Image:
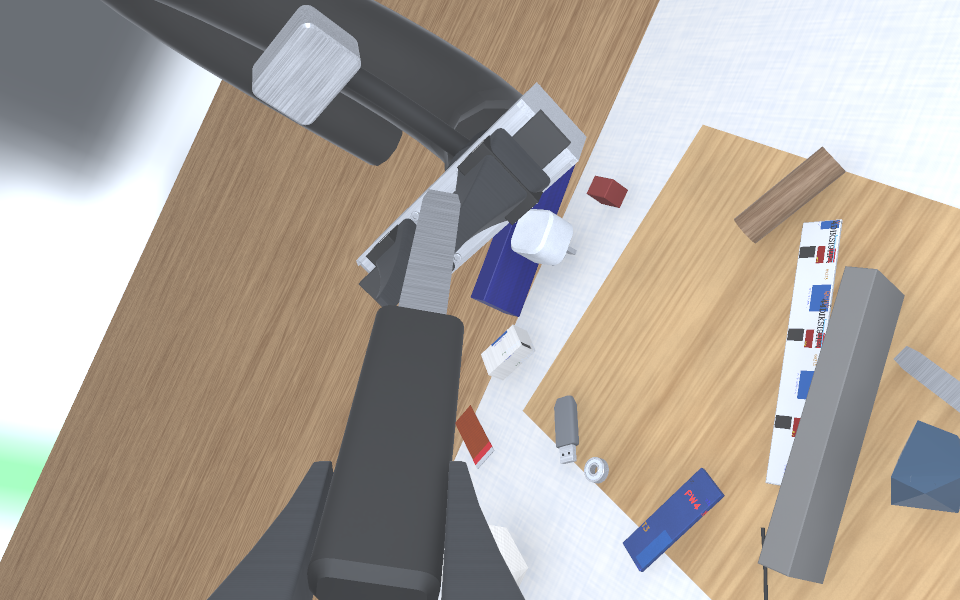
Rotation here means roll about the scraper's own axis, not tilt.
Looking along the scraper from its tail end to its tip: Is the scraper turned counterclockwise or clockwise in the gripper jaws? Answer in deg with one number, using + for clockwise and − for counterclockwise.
10

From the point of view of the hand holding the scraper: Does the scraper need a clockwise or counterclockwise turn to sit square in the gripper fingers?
counterclockwise

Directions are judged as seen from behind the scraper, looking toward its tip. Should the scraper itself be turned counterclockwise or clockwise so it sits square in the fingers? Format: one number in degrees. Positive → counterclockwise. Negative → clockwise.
10

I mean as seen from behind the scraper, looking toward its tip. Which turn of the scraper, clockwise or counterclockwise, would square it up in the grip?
counterclockwise
